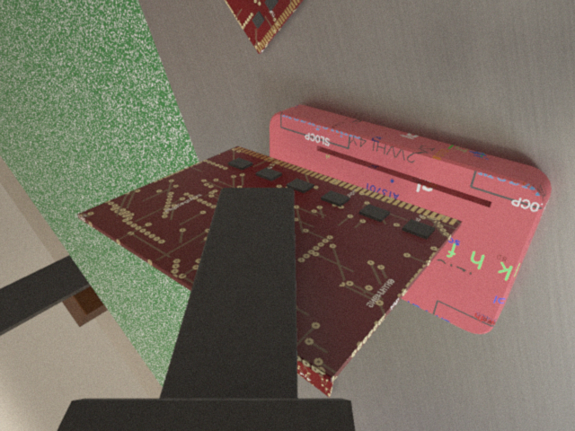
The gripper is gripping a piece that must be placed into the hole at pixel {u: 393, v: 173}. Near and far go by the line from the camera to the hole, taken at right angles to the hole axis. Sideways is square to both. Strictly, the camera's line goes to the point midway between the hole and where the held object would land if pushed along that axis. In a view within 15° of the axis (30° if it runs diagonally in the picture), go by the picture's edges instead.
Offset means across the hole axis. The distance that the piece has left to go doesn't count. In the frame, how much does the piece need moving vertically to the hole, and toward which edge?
13 mm, toward the bottom edge
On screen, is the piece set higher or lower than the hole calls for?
higher
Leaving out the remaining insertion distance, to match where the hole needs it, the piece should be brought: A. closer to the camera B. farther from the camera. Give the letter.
B
